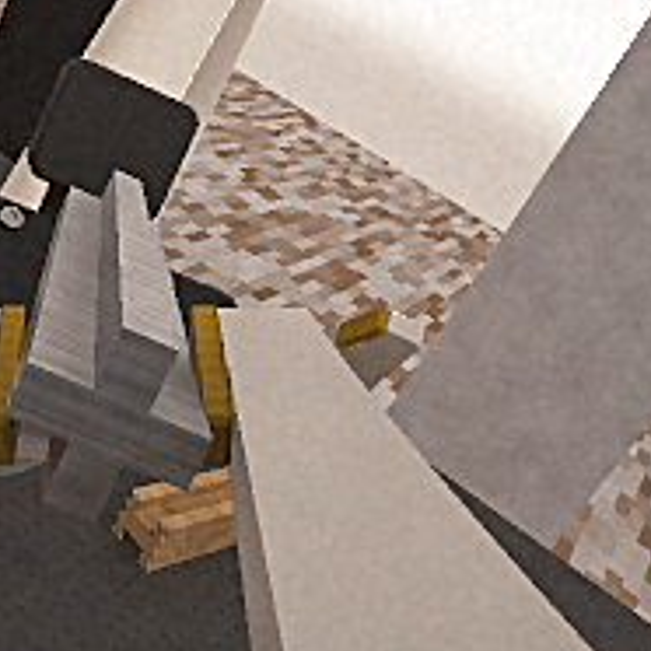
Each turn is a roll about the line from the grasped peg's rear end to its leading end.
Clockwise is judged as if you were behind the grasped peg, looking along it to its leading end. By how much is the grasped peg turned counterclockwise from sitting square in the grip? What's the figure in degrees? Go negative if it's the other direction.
-24
